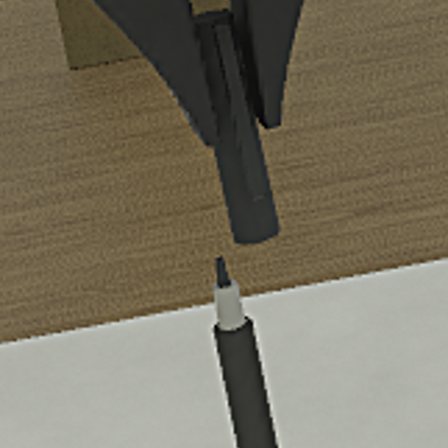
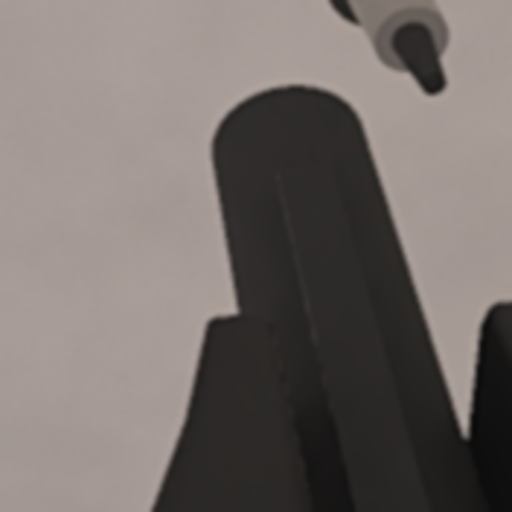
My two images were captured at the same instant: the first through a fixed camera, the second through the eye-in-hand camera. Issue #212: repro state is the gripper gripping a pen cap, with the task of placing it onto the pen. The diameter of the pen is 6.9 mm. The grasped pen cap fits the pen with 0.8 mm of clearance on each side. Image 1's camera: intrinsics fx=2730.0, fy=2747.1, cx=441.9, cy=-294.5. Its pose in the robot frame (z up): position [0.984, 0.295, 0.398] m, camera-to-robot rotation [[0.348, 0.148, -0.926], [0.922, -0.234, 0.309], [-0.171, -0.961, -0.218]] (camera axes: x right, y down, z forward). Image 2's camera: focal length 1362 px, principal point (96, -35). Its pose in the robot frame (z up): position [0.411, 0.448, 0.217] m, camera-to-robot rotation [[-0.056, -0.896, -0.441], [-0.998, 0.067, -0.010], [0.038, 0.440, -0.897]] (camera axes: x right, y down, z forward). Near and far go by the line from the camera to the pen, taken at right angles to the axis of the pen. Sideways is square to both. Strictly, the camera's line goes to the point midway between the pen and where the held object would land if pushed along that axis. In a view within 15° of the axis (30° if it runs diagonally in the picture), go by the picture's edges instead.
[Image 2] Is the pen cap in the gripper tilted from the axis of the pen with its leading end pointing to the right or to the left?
right
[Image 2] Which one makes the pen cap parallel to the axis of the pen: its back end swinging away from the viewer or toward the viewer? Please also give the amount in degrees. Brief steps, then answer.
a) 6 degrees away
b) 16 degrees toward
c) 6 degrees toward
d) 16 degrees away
If it were straight, the pen cap would be seen about 35° from end-on
It's seen about 41° from end-on
Its back end leans 41 - 35 = 6° away from the viewer, so its leading end points toward the viewer
=> c
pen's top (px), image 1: (219, 258)
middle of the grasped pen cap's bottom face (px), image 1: (257, 236)
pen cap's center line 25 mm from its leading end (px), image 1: (236, 141)
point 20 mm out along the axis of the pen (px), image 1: (203, 184)
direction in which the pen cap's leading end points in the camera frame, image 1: [0.20, 0.97, 0.12]
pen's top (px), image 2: (434, 84)
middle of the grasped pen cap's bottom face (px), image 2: (287, 144)
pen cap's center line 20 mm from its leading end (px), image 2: (335, 339)
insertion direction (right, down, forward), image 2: [-0.04, -0.44, 0.90]
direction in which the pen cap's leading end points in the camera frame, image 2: [-0.04, -0.53, 0.85]
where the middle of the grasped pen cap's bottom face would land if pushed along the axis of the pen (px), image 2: (285, 138)
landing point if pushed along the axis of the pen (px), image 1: (257, 239)
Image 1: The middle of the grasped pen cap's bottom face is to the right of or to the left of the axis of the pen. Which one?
right
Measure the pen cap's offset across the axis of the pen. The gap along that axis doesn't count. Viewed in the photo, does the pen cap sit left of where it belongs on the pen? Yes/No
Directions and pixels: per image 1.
No
